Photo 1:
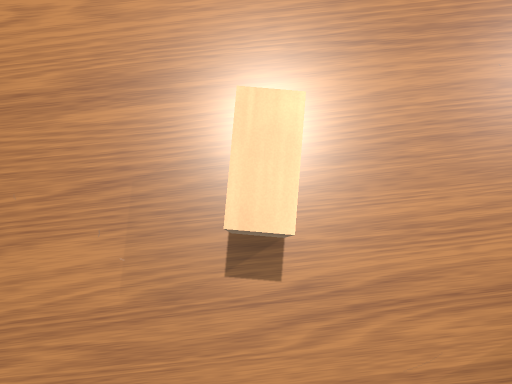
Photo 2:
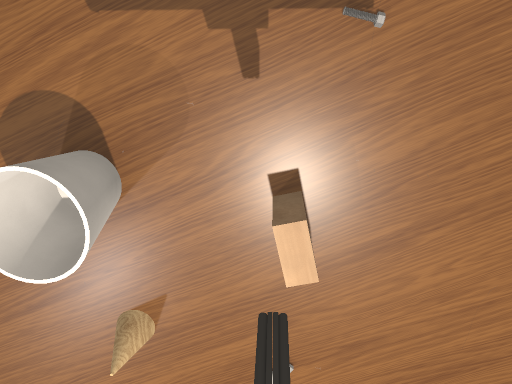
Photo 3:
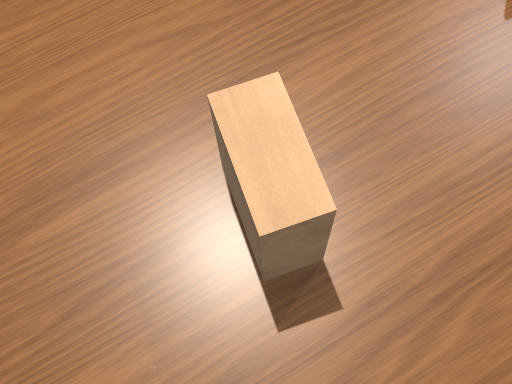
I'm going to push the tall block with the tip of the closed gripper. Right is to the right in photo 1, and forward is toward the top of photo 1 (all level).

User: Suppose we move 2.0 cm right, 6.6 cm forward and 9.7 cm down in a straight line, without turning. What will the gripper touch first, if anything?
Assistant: Nothing
